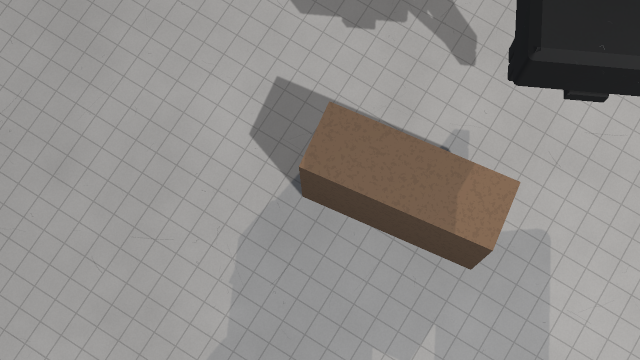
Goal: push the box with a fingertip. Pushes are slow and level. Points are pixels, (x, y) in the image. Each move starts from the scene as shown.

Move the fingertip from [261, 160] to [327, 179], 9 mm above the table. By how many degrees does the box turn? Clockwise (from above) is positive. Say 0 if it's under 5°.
0

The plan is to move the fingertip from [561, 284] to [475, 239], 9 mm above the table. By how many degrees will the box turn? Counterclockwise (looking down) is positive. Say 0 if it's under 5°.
0
